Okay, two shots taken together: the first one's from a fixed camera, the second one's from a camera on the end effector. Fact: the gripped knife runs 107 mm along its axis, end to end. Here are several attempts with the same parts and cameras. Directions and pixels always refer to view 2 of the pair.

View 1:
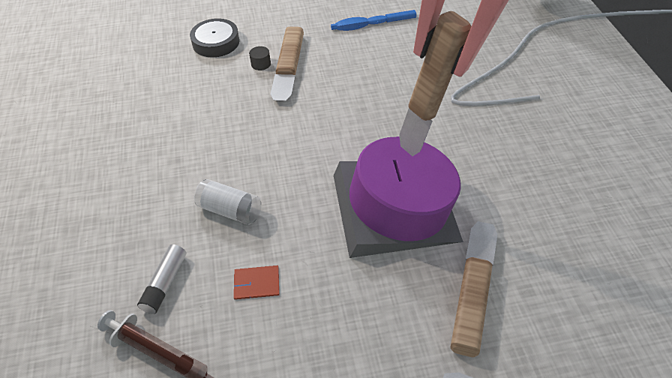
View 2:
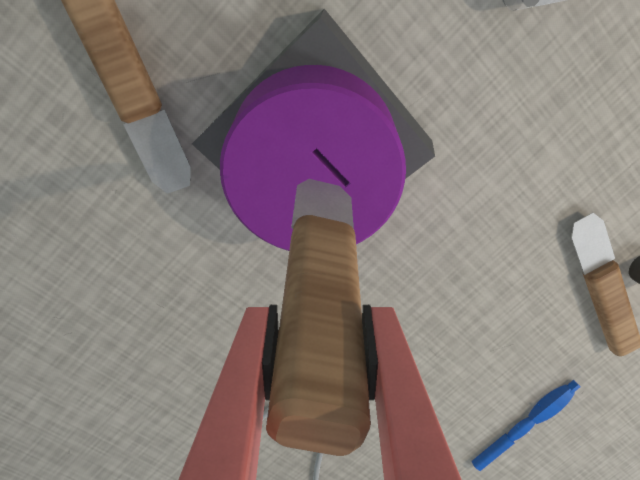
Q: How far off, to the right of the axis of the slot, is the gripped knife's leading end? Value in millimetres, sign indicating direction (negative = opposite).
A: -2.7

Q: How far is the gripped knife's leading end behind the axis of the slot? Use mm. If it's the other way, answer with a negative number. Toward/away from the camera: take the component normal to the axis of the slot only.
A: -5.9

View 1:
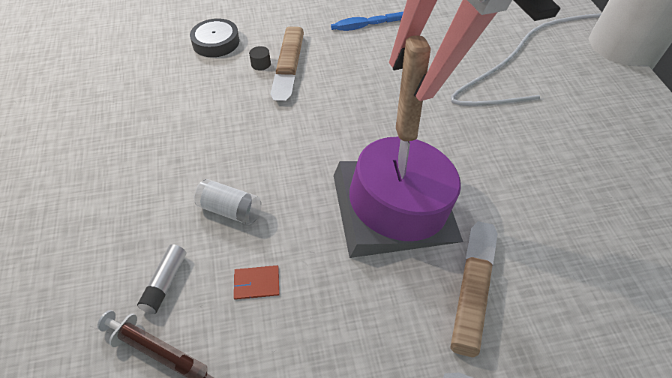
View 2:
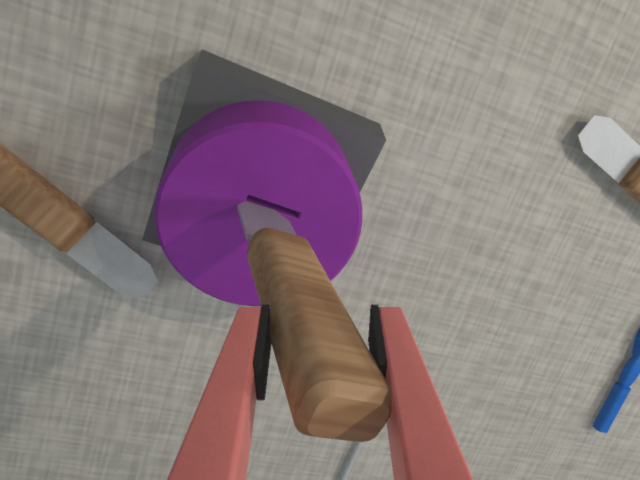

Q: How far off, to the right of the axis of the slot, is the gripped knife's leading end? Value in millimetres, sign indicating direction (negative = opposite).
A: -4.9

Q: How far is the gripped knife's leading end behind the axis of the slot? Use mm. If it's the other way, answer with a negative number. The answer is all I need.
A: -1.3

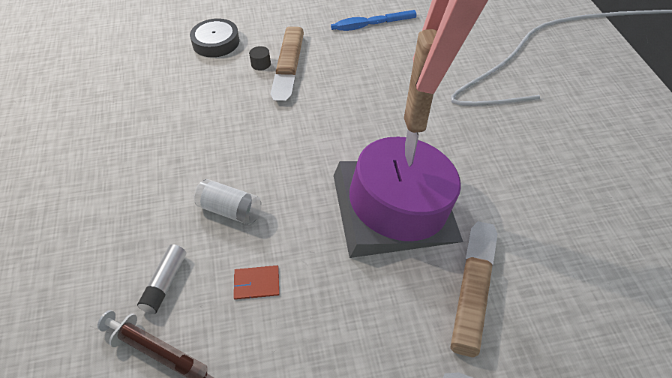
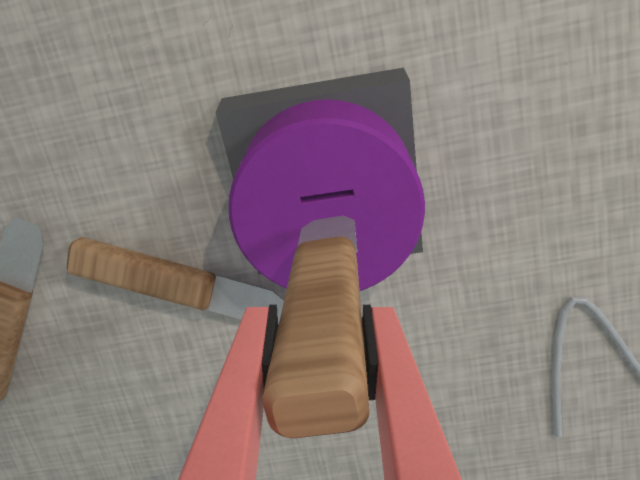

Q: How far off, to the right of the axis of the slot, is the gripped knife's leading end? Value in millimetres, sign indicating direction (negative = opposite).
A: 0.6

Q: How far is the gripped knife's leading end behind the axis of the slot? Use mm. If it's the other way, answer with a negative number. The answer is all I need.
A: 4.7
